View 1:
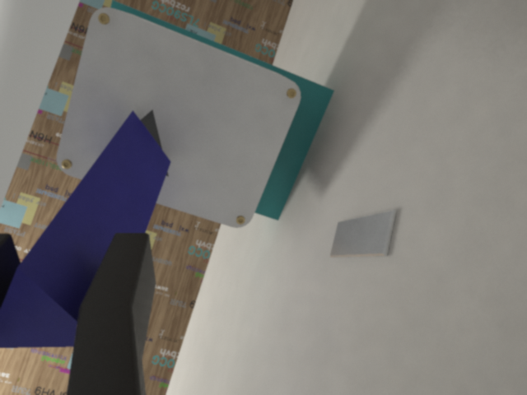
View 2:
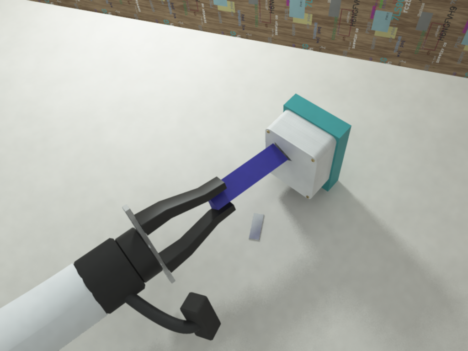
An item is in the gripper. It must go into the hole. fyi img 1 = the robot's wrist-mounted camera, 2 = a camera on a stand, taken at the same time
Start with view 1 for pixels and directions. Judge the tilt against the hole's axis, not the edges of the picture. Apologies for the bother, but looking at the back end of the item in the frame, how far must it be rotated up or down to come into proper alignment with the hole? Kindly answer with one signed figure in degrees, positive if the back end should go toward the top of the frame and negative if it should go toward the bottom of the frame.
+10°

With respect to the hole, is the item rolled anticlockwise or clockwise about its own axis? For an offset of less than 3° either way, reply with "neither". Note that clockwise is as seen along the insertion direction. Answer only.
anticlockwise

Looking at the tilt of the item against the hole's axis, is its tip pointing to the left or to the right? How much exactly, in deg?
right, 3°

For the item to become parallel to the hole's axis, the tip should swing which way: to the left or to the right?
left

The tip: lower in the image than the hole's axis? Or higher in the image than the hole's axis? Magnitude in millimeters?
higher, 1.6 mm
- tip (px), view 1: (137, 145)
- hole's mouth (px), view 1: (141, 147)
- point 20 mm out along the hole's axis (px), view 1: (132, 158)
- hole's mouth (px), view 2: (280, 153)
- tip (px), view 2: (279, 154)
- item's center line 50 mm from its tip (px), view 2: (249, 175)
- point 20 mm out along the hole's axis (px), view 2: (270, 163)
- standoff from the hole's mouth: 2.4 mm
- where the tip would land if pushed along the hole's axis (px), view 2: (281, 153)
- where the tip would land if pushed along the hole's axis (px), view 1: (138, 144)

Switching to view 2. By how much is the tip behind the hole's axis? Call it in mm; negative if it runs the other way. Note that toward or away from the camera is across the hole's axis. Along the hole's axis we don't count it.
-1.8

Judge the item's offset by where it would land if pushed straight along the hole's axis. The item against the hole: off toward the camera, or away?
toward the camera
